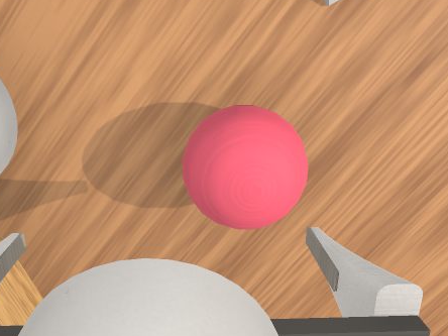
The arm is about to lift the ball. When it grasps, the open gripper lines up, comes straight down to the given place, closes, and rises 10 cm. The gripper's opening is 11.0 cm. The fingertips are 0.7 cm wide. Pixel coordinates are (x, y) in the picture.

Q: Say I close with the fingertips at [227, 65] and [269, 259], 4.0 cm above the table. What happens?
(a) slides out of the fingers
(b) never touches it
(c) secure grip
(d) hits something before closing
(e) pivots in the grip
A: c
